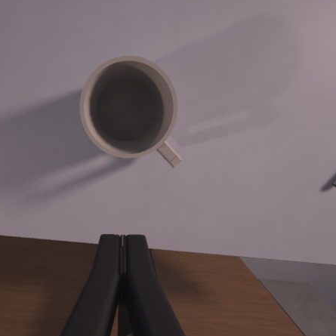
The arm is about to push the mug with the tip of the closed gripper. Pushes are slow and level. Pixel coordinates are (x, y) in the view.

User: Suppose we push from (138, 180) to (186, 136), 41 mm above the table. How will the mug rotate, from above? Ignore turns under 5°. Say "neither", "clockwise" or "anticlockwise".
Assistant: anticlockwise
